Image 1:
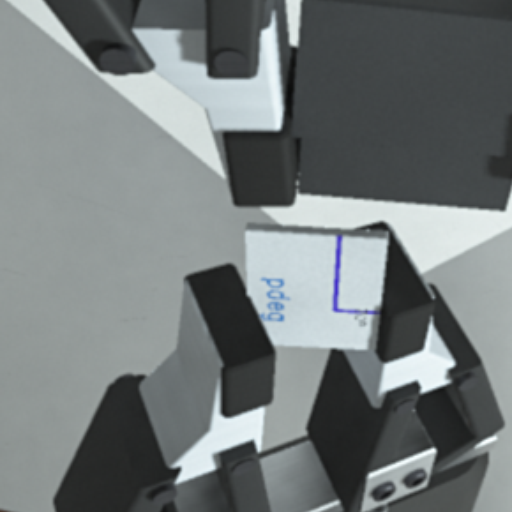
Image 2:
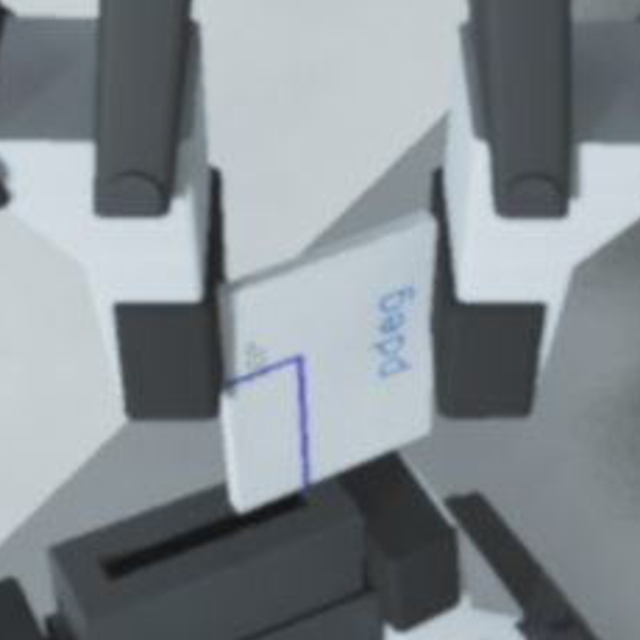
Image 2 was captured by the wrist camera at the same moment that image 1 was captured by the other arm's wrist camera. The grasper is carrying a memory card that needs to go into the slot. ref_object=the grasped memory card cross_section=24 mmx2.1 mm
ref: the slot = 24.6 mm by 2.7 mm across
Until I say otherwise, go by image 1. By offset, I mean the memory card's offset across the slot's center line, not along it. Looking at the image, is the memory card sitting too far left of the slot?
Yes
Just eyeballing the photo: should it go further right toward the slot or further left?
It should go further right.
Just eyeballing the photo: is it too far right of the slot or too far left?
It's too far left.
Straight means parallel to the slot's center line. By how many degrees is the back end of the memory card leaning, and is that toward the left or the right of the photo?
2°, toward the right.
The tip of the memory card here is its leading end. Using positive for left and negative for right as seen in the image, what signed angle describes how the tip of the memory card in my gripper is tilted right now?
2°
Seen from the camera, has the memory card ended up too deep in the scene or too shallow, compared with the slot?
Too shallow
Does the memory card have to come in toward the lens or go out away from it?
out
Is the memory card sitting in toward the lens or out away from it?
in
